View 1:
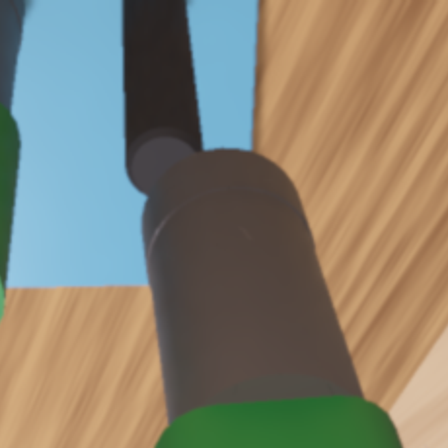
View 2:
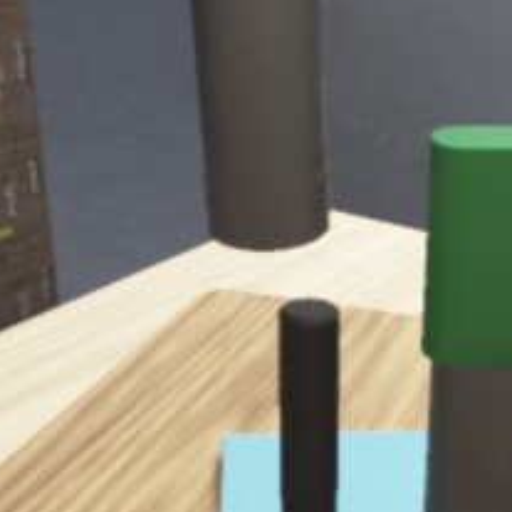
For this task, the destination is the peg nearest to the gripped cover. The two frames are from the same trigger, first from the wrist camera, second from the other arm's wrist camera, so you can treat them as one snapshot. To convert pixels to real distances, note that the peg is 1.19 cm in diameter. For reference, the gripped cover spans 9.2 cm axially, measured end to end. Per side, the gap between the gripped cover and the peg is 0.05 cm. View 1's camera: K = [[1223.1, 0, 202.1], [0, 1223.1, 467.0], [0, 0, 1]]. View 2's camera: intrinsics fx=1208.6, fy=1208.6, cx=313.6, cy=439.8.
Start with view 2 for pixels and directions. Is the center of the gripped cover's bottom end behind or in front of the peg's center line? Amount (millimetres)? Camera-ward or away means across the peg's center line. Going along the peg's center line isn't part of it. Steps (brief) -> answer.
View 2: leading end at [269, 228], peg at [309, 307]
View 1: leading end at [221, 222], peg at [165, 168]
Let g be the gap along the axis, d the offset away from view 2's camera, and s the offset to the right in view 2
s ≈ -7.2 mm
In view 2 it looks 14.3 mm out along the axis: 0.92 g + 0.39 d + 0.01 s = 14.3
In view 1 it looks 7.7 mm out along the axis: 0.49 g + 0.87 d - 0.07 s = 7.7
Solving: g = 15.9 mm, d = -0.7 mm
Final answer: 0.7 mm in front

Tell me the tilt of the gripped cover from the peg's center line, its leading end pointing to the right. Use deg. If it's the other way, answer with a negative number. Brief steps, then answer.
Leading end at [269, 228]
30 mm back along its center line: [259, 60]
If it were straight, that would be at [266, 57]
The difference has a component of 7.0 px to the left
At about 5.95 px/mm, that's 7.0 / 5.95 = 1.2 mm
Its tail end leans asin(1.2 / 30) = 2° that way, so its leading end points to the right
Final answer: +2

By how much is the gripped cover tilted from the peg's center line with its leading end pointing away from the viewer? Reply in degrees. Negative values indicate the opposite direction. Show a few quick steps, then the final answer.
Leading end at [269, 228]
30 mm back along its center line: [259, 60]
If it were straight, that would be at [266, 57]
The difference has a component of 2.0 px toward the viewer
At about 1.24 px/mm, that's 2.0 / 1.24 = 1.6 mm
Its tail end leans asin(1.6 / 30) = 3° that way, so its leading end points away from the viewer
Final answer: +3

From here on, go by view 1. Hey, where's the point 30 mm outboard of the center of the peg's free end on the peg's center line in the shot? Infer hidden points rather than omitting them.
[173, 284]

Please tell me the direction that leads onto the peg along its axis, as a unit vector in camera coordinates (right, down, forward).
[-0.06, -0.68, 0.73]

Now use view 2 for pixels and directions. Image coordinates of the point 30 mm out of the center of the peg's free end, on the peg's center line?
[309, 148]

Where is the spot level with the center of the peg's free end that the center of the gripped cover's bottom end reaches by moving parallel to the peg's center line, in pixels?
[270, 308]

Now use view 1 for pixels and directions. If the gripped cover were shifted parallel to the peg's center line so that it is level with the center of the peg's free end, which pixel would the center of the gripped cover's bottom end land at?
[214, 165]
